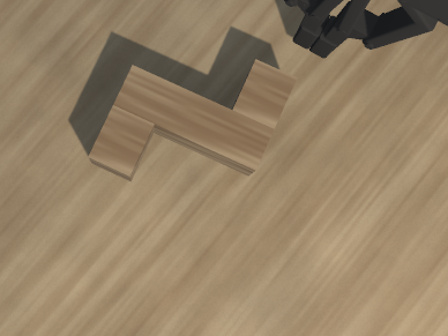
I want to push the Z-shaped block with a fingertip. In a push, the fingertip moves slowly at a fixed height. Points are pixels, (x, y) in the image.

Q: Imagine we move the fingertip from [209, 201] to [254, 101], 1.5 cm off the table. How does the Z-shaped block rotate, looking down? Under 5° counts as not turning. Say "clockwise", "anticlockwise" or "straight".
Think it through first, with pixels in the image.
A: In the image, it goes mostly up.
The center of mass is at [191, 121].
The push's line passes right of the center of mass.
Pushing up, right of the center of mass, turns it counterclockwise.
Answer: anticlockwise
